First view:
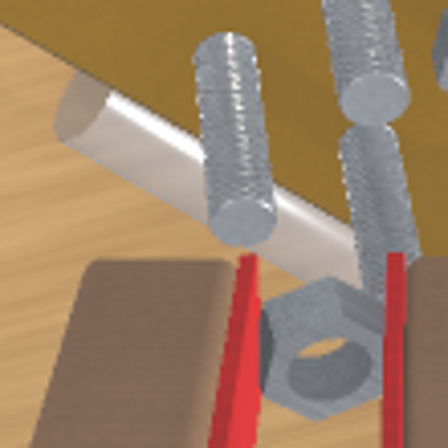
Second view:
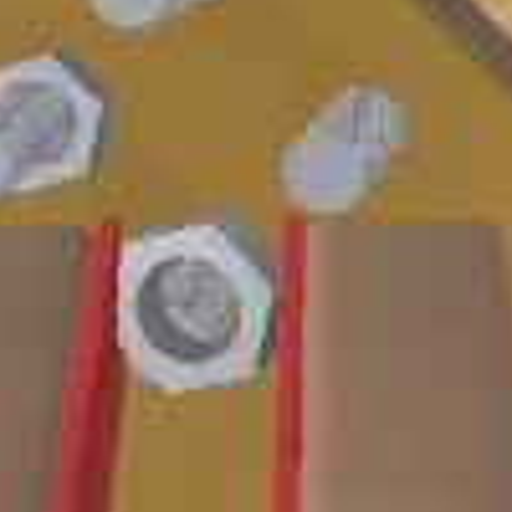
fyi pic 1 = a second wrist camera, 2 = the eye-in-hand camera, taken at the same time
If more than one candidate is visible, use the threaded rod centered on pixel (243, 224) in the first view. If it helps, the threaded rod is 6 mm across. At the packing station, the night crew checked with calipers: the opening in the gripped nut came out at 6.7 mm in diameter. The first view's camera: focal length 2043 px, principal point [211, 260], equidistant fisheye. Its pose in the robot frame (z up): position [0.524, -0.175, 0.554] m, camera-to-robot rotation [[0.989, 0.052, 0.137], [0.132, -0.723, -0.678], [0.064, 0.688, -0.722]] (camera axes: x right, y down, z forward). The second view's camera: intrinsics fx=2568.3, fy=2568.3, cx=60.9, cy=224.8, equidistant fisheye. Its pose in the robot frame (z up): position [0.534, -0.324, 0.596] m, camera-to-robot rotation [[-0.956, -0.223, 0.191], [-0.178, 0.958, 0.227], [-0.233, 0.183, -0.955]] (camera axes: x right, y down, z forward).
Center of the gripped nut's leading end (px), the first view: [316, 325]
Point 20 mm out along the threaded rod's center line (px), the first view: [262, 395]
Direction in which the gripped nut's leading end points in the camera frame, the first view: [-0.17, -0.65, 0.74]
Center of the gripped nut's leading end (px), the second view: [212, 290]
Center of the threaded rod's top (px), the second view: [324, 172]
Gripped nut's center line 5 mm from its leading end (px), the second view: [189, 309]
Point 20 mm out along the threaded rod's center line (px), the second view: [280, 227]
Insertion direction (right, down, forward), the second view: [0.23, -0.18, 0.96]
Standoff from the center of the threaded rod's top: 17.4 mm
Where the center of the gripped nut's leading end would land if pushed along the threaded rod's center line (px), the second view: [257, 237]
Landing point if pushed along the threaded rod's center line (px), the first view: [295, 179]
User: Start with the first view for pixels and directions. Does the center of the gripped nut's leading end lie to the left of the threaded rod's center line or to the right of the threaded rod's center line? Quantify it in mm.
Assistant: 4.8 mm right
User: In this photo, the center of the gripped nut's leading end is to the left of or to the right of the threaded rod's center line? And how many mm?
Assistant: 4.8 mm right
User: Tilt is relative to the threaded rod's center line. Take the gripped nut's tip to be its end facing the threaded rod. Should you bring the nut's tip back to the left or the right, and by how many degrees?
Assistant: The right, 6°
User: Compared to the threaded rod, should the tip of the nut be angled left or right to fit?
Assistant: Right.
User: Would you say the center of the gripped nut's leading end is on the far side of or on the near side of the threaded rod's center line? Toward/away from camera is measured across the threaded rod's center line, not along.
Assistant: Near side
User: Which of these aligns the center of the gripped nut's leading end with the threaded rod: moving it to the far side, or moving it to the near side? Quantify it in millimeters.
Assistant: 4.4 mm to the far side
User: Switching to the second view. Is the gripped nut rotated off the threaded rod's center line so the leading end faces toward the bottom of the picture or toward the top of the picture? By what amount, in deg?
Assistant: 2 degrees up
